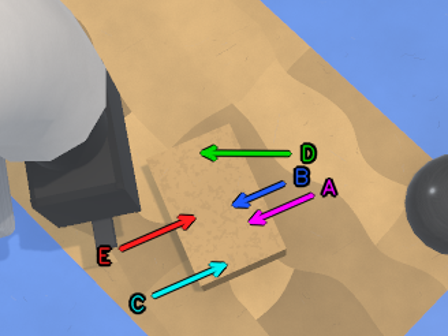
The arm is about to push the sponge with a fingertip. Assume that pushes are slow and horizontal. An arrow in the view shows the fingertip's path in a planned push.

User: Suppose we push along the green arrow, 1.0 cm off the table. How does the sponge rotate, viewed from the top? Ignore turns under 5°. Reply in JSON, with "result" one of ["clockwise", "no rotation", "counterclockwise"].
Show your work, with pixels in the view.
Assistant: The push goes from (288, 153) to (203, 153).
In the view, it goes mostly left.
The center of mass is at (216, 207).
The push's line passes above the center of mass.
Pushing left, above the center of mass, turns it counterclockwise.
Answer: {"result": "counterclockwise"}
